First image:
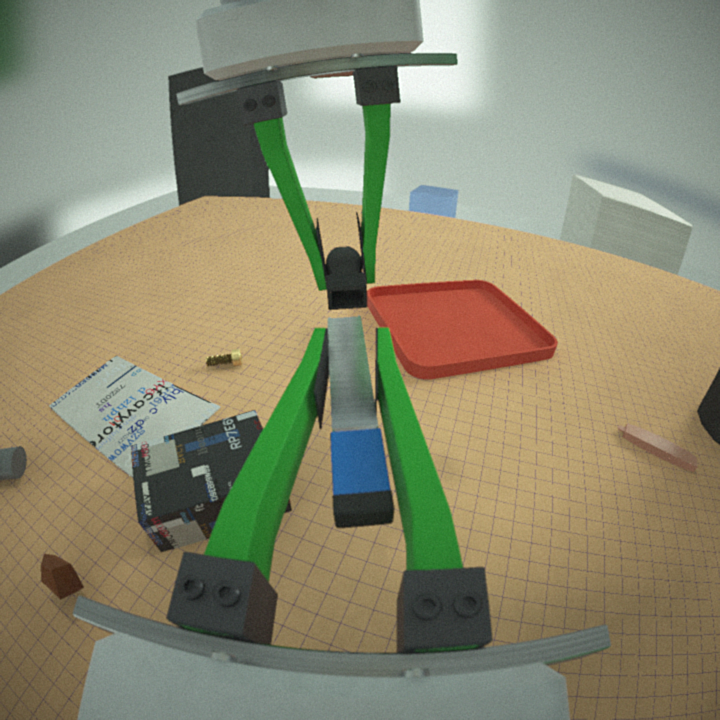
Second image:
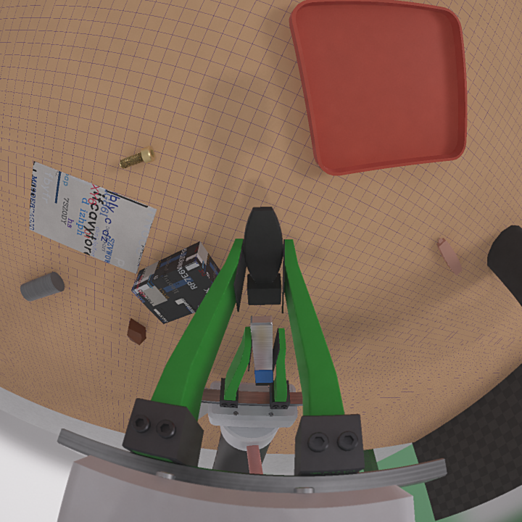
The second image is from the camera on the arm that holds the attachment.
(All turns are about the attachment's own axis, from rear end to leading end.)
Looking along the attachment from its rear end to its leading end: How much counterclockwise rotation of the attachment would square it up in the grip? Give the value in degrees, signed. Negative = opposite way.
-5
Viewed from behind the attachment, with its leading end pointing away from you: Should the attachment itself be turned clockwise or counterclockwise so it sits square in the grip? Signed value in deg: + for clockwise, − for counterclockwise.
5
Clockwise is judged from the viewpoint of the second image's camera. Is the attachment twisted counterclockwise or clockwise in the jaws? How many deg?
counterclockwise, 5 degrees
